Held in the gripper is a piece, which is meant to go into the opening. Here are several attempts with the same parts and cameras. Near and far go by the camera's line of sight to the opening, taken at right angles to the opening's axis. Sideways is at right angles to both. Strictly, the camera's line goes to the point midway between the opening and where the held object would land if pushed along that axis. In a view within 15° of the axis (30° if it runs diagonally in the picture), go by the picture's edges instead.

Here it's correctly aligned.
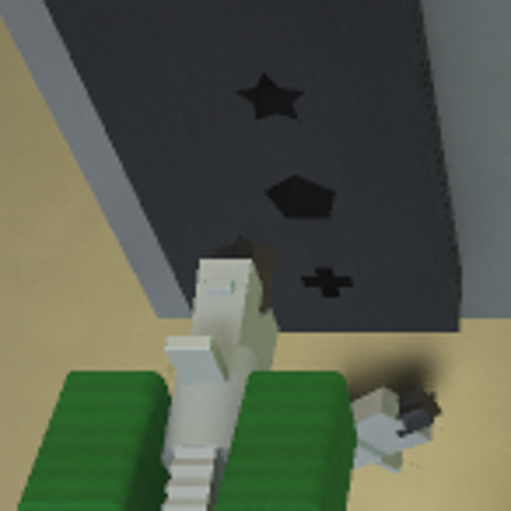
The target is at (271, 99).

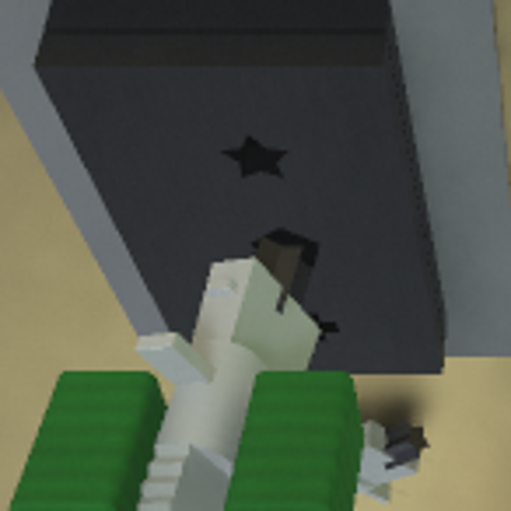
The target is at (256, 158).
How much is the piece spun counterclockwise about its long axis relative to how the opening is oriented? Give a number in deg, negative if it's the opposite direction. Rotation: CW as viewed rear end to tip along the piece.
21
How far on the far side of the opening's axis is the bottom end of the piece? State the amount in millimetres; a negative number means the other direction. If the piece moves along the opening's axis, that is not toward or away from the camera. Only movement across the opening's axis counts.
-9.0
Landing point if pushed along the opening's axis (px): (300, 119)

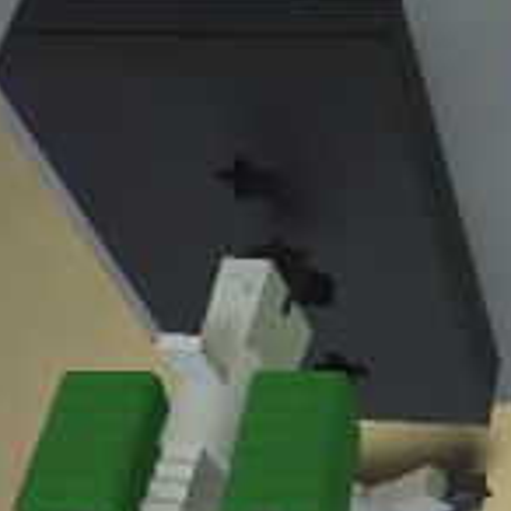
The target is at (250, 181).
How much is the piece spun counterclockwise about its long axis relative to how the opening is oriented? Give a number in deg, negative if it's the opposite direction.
3
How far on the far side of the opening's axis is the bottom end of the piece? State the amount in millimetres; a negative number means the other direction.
8.2
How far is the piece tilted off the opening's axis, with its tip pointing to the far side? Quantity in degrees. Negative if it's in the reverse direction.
-2
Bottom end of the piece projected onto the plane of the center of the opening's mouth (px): (287, 237)

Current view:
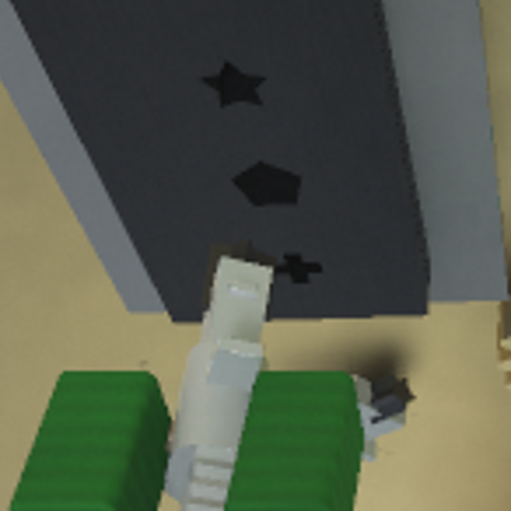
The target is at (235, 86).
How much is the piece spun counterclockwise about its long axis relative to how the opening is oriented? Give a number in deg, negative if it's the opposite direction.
-23
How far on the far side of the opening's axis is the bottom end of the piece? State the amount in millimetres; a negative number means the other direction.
-1.9
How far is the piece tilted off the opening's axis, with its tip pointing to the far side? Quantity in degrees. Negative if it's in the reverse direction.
0
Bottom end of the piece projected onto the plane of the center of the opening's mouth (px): (261, 80)

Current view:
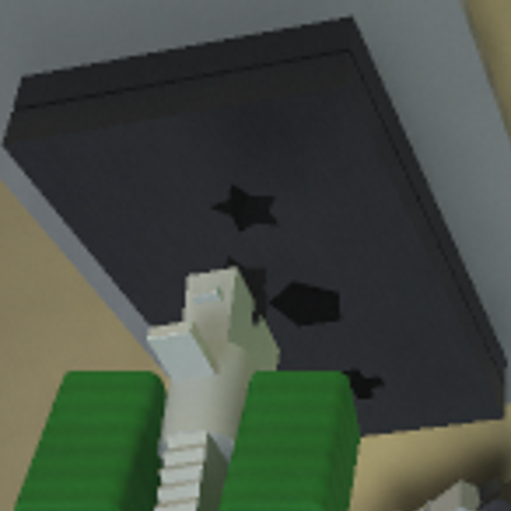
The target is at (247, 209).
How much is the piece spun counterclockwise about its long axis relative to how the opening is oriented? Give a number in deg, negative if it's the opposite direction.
-3
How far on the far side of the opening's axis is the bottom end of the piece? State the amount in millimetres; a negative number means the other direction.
1.3
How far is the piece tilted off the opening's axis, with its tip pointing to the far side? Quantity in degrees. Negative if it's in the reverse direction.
8
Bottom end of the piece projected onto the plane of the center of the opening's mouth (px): (249, 217)

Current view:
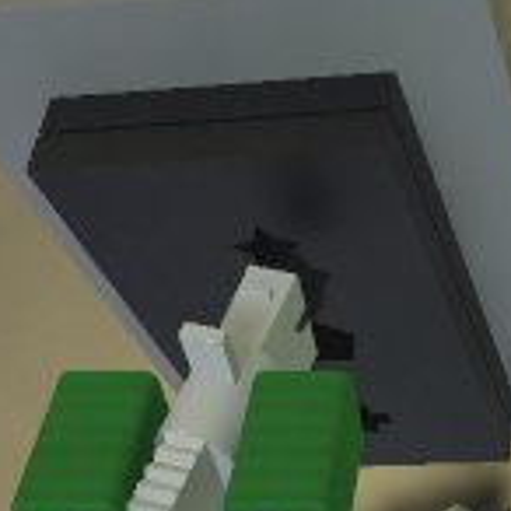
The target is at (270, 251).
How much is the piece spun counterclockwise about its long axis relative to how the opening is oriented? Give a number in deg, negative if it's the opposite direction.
-8
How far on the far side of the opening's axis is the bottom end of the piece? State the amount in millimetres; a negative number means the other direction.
-1.7
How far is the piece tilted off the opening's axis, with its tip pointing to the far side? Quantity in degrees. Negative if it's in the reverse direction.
2
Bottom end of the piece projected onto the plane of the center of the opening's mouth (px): (307, 250)

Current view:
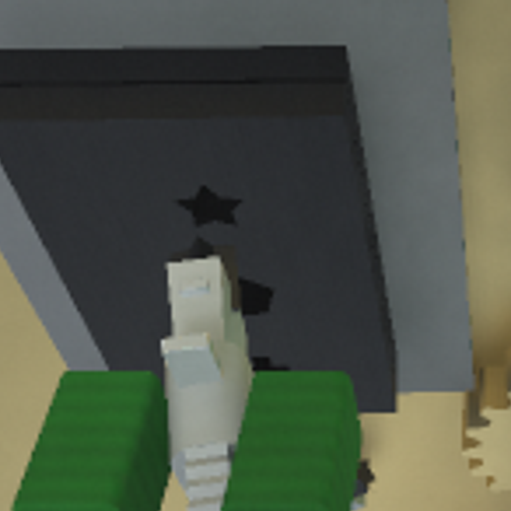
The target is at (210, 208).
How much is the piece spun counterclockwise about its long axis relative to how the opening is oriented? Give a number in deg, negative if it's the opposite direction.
1
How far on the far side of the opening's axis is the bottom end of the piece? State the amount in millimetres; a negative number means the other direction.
-7.9
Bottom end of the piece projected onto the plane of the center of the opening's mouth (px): (213, 166)
